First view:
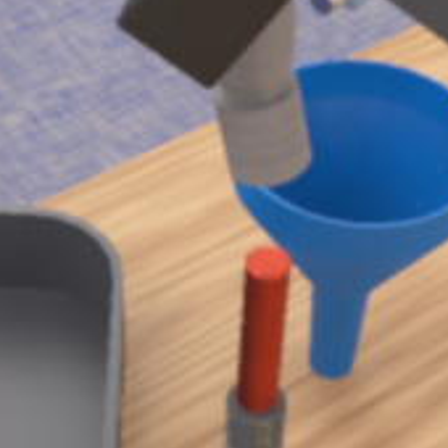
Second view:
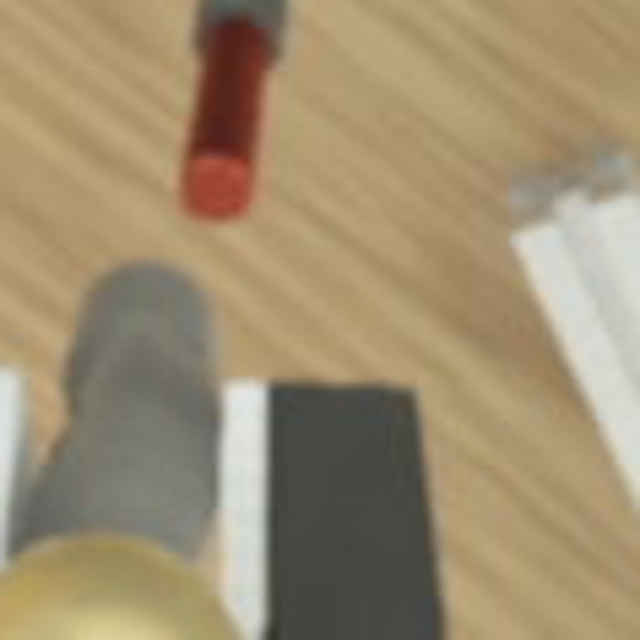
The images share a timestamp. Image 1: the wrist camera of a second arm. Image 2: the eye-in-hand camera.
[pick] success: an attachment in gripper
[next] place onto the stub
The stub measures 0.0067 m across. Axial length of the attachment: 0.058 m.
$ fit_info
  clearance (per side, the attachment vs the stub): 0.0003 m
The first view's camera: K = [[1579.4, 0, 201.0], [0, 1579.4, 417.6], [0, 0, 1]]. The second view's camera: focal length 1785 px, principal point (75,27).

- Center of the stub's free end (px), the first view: (268,260)
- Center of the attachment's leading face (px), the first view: (269,162)
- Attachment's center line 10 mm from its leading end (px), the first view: (256,97)
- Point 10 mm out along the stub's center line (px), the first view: (272,207)
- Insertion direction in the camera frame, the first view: [-0.03, 0.64, 0.77]
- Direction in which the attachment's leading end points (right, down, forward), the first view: [0.19, 0.71, 0.68]
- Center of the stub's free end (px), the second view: (215,193)
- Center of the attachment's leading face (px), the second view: (145,326)
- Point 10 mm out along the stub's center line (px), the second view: (205,255)
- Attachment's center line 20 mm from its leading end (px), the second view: (131,436)
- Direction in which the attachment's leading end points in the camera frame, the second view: [0.09, -0.20, 0.98]
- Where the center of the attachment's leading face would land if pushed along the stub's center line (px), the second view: (172,187)
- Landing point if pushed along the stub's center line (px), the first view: (260,277)

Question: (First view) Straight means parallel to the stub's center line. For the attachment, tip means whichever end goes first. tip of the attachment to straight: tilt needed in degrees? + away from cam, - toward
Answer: +5.5°

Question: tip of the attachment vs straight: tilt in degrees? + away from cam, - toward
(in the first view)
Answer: -5.5°

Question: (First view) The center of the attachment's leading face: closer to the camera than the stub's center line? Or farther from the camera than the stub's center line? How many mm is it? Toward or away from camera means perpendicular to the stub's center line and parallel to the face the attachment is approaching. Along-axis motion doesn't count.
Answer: 3.7 mm closer

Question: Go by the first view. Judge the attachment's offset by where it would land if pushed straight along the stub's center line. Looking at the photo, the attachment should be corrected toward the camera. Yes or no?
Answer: No

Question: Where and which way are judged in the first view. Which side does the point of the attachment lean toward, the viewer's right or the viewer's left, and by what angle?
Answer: The viewer's right, 13.2°

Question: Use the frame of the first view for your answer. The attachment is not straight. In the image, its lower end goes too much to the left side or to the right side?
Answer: right
